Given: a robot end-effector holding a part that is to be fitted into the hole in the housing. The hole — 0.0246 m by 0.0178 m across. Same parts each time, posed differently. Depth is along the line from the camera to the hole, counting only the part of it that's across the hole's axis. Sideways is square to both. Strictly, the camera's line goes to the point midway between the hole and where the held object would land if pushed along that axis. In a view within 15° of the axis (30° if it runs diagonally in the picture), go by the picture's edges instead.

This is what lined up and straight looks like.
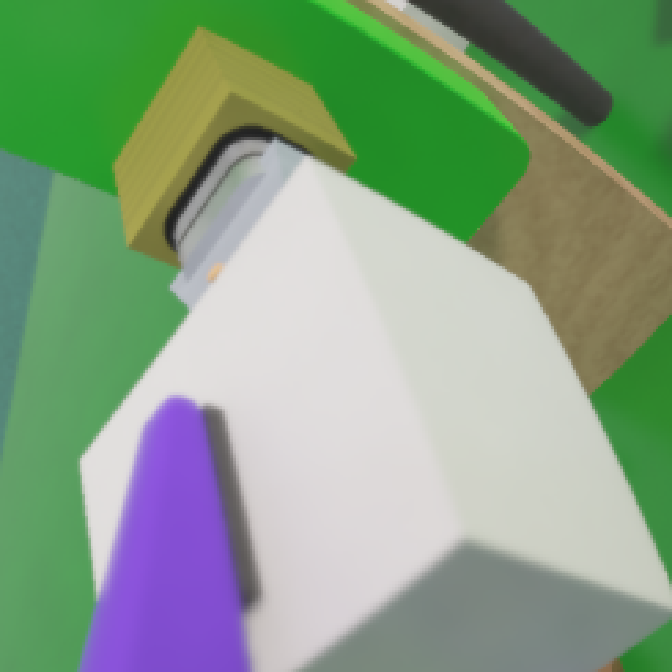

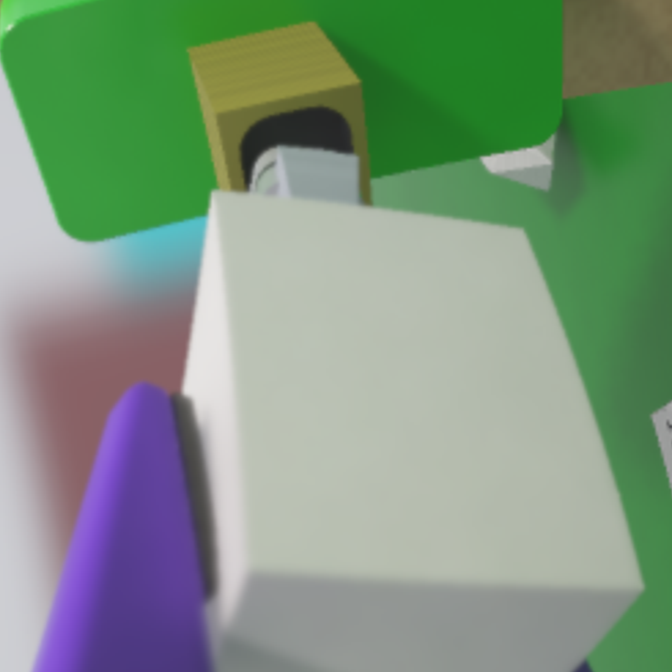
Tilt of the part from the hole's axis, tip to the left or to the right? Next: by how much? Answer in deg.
7 deg right
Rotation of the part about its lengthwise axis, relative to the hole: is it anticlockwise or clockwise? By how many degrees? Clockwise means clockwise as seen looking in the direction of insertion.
17 deg clockwise
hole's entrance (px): (301, 179)

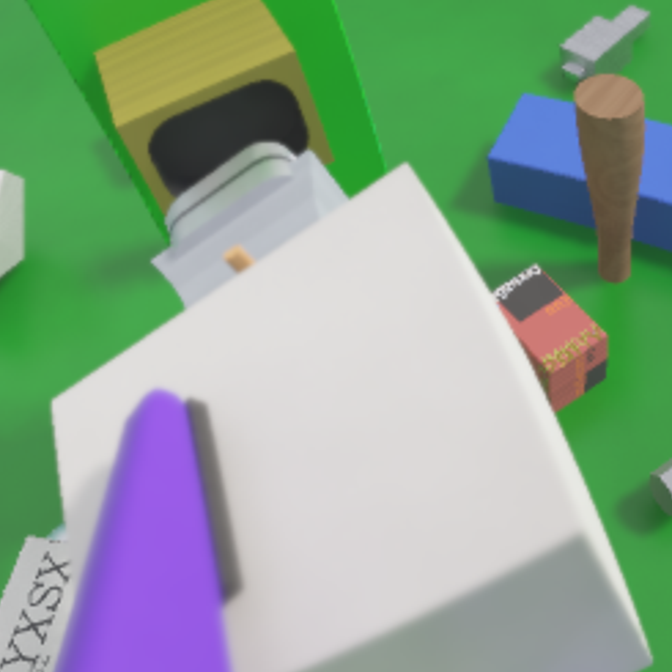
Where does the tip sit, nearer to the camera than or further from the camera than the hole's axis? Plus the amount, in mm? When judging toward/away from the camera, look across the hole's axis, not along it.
2.1 mm further
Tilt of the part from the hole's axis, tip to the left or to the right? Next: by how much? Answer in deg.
1 deg right
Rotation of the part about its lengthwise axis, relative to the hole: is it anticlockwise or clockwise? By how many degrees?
15 deg anticlockwise
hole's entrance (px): (230, 143)

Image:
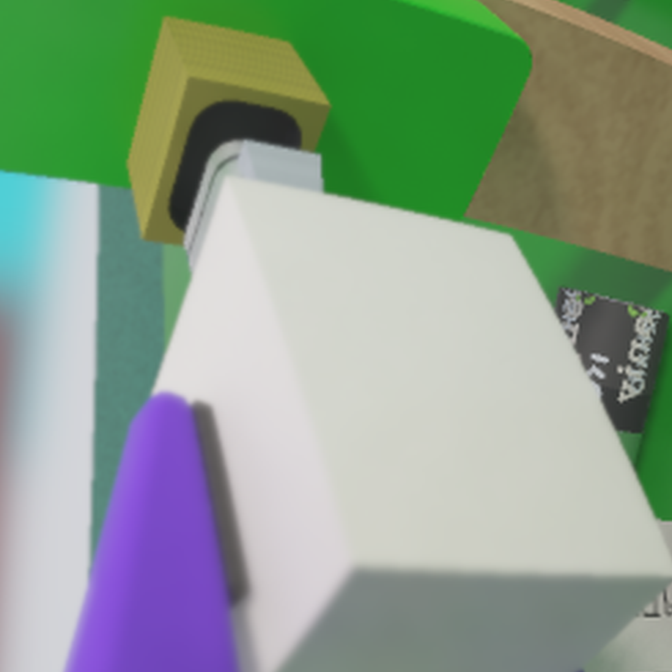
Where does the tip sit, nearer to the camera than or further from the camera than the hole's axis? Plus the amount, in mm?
0.5 mm further
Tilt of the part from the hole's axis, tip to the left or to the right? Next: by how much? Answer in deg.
0 deg
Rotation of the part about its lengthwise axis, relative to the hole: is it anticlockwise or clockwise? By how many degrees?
0 deg
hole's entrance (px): (234, 174)
